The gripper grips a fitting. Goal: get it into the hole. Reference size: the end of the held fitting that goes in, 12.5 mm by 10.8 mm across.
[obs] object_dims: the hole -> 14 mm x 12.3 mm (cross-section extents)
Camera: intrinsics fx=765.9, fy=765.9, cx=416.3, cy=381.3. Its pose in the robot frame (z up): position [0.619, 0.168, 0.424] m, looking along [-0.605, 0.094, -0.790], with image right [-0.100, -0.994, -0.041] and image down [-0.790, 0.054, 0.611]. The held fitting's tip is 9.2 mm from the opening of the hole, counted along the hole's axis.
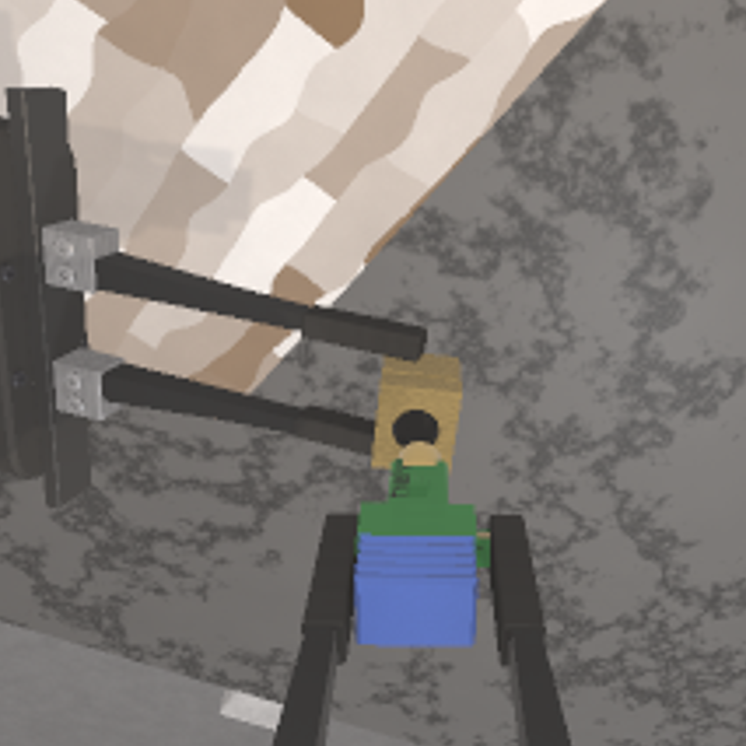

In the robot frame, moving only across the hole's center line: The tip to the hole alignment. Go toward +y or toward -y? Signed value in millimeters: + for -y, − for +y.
-0.8
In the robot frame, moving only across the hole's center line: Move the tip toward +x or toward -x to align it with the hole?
+x
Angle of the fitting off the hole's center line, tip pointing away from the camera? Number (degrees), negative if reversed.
0
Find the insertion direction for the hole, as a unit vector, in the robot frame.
[-0.23, 0.05, -0.97]
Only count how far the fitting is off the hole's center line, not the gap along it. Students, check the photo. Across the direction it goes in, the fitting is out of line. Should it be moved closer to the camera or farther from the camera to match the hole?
Closer
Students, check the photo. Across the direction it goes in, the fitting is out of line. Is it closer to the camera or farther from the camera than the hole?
Farther
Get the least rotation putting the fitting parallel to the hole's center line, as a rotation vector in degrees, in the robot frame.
[0, 0, 0]
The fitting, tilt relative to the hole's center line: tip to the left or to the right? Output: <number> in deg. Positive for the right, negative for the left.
0
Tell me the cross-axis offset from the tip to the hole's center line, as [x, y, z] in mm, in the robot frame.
[3.3, 0.8, -0.8]
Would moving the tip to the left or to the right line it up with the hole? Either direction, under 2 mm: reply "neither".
neither
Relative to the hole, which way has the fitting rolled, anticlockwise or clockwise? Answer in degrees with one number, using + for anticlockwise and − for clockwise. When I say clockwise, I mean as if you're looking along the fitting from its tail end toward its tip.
6
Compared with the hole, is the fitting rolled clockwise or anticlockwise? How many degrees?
Anticlockwise, 6 deg
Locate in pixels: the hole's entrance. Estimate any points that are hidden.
(415, 430)
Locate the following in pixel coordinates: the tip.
(419, 459)
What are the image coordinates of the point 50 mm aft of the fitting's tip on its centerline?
(416, 591)
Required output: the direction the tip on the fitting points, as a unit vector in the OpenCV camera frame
[0.02, -0.41, 0.91]
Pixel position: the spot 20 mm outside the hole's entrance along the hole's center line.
(414, 470)
